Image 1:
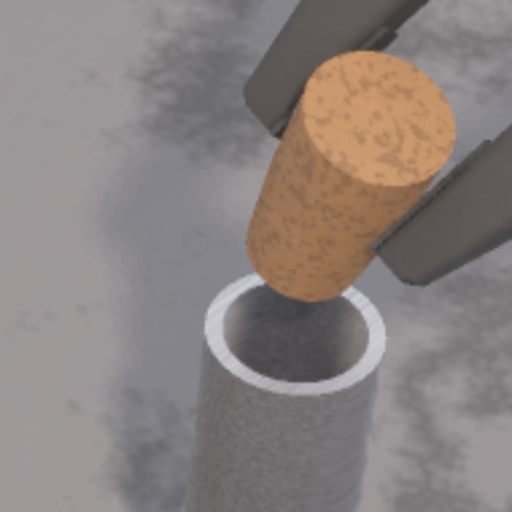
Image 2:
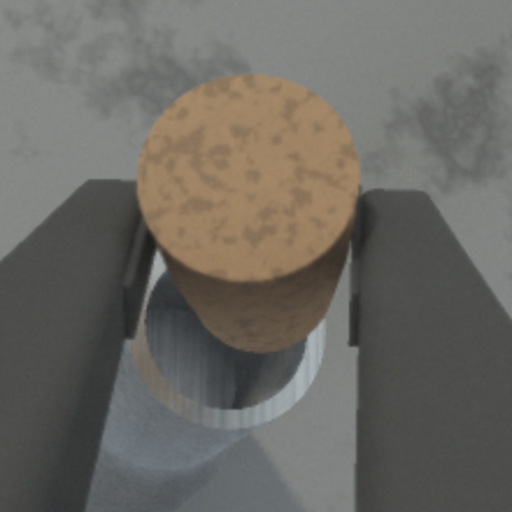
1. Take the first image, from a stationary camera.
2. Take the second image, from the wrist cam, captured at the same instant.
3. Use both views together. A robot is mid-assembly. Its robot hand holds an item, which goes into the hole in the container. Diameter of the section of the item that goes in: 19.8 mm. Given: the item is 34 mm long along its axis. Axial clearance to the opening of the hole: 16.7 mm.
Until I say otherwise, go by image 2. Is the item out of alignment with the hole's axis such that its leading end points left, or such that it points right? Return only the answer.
Right
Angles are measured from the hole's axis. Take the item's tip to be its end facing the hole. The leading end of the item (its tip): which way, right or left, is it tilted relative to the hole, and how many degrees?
Right, 18°
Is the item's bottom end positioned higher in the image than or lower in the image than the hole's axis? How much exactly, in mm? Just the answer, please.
Higher, 1.2 mm
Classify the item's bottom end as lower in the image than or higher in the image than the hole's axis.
Higher
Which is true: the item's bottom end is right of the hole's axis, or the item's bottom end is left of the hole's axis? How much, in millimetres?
Left, 0.4 mm
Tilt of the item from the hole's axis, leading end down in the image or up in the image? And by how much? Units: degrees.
Down, 2°
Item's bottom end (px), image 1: (303, 250)
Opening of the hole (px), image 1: (295, 331)
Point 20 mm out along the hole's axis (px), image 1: (309, 227)
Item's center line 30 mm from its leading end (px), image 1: (370, 133)
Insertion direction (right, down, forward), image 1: [-0.01, 0.69, 0.72]
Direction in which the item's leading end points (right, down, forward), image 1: [-0.19, 0.47, 0.86]
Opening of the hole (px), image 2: (227, 326)
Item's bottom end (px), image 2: (262, 282)
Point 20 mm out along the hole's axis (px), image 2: (273, 286)
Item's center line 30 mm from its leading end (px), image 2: (250, 189)
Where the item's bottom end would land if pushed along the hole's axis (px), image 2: (224, 316)
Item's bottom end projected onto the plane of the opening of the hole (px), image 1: (291, 336)
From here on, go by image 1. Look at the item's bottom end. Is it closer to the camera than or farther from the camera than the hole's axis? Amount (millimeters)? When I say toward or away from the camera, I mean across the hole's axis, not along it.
Closer, 1.2 mm
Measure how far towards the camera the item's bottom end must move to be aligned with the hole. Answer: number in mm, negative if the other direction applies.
-1.2
